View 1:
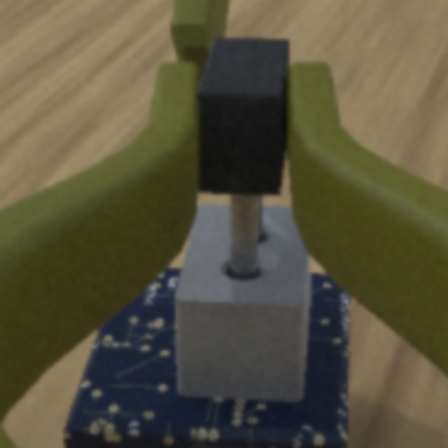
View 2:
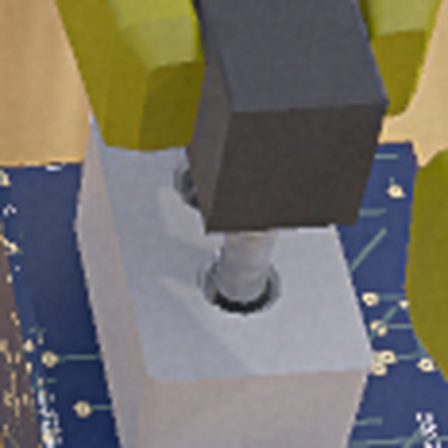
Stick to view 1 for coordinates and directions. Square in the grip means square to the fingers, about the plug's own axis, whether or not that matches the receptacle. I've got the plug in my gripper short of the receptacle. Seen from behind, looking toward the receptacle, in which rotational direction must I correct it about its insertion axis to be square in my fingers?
Counter-clockwise
